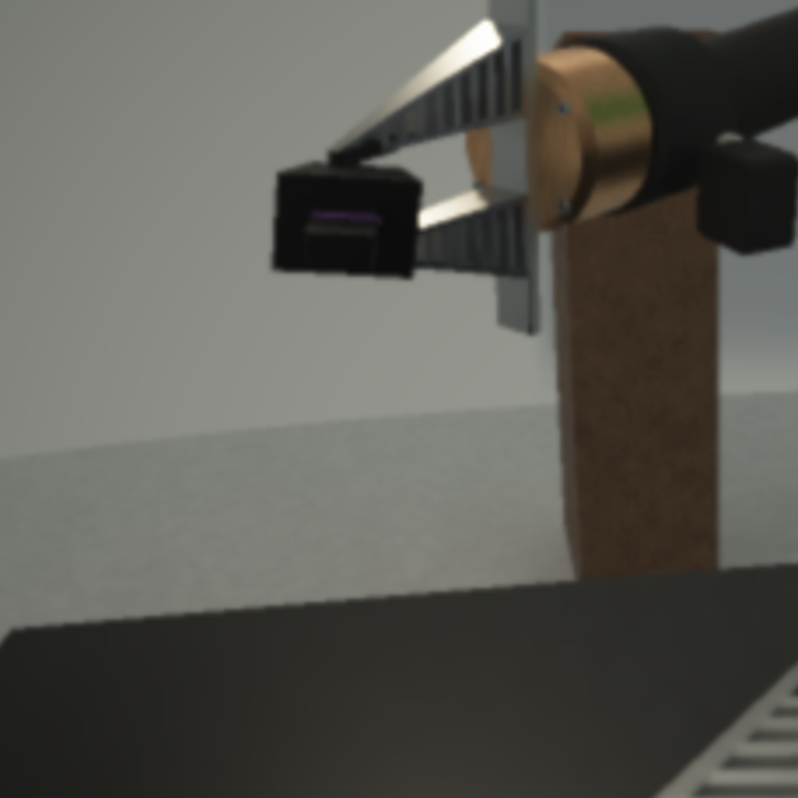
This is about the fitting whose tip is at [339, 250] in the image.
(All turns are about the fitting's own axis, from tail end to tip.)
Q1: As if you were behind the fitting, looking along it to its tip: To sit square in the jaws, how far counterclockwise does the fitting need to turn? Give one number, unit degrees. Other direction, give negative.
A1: -9

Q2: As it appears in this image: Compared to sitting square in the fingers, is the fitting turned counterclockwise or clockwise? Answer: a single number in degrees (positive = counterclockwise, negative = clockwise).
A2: -9

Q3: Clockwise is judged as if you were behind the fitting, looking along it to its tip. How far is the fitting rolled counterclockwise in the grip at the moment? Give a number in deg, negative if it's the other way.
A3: +9

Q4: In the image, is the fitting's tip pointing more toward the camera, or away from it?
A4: Toward
